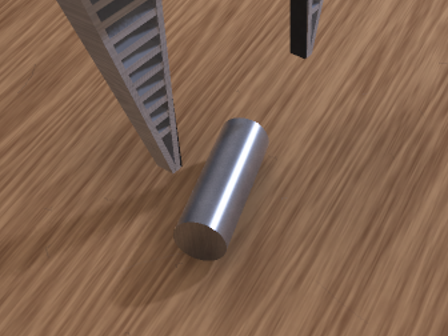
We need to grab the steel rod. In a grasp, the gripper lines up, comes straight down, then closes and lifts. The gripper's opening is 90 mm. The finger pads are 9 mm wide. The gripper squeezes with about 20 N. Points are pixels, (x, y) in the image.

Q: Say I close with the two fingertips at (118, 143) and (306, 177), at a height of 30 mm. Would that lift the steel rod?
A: No.
